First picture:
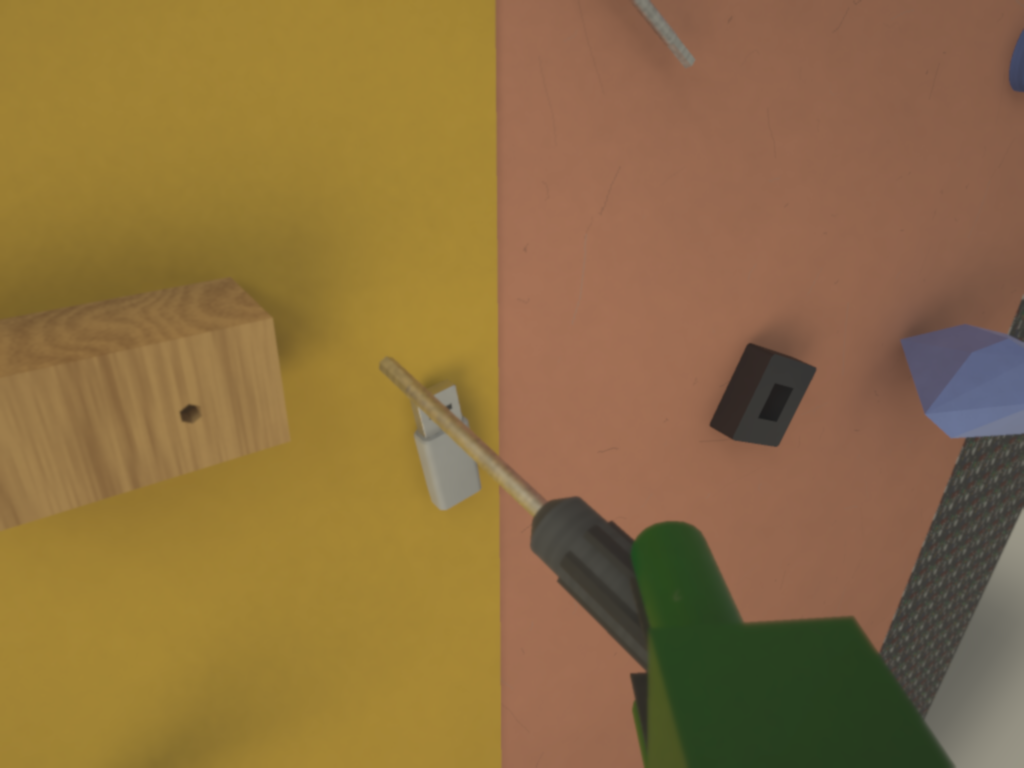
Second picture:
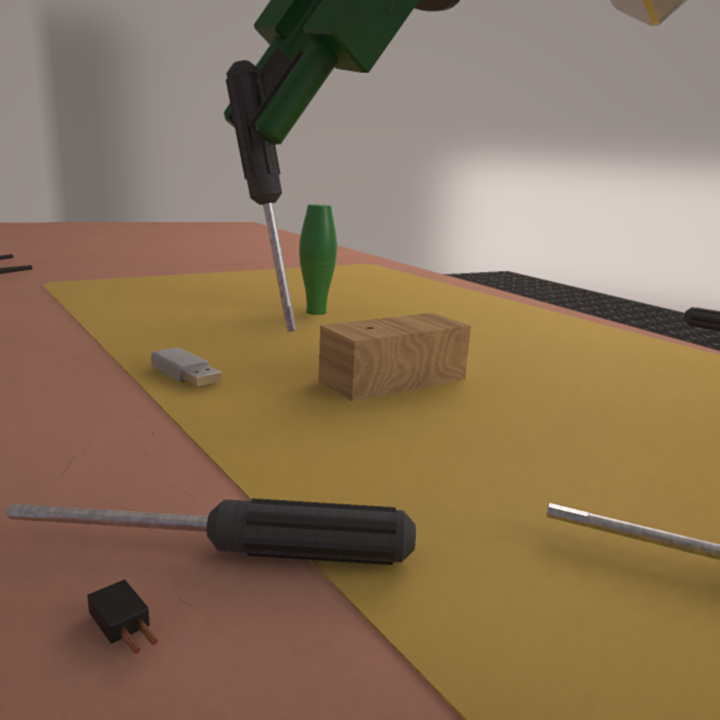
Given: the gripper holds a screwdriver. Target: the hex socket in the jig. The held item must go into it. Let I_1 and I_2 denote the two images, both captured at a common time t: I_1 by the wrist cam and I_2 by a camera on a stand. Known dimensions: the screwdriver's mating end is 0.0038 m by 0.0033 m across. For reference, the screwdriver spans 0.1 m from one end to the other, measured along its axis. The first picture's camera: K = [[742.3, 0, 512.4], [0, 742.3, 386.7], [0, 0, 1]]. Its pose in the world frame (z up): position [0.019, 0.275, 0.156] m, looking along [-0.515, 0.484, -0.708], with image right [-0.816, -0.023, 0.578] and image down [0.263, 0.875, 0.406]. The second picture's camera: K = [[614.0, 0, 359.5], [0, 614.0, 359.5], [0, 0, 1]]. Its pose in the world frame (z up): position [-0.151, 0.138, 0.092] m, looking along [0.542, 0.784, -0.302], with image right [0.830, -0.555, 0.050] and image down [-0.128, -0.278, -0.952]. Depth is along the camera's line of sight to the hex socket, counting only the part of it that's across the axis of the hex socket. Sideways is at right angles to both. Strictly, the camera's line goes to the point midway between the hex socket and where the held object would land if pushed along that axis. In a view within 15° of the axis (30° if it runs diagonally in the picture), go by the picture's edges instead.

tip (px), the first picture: [385, 362]
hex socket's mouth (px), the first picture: [190, 413]
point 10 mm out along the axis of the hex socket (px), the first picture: [206, 438]
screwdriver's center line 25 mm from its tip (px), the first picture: [458, 431]
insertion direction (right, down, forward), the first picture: [-0.58, -0.41, 0.71]
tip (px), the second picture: [291, 331]
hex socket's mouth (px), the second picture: [369, 327]
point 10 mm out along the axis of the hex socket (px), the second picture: [370, 305]
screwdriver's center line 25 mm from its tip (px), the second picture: [279, 268]
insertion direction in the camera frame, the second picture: [-0.05, 0.95, 0.30]
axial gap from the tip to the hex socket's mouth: 2.9 mm
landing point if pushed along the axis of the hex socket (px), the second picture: [291, 338]
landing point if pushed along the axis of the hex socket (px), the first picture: [379, 357]

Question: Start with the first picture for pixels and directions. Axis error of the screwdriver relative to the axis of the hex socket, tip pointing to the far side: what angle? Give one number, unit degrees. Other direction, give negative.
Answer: -14

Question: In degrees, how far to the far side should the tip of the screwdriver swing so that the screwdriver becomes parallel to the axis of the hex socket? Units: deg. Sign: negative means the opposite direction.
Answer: 14
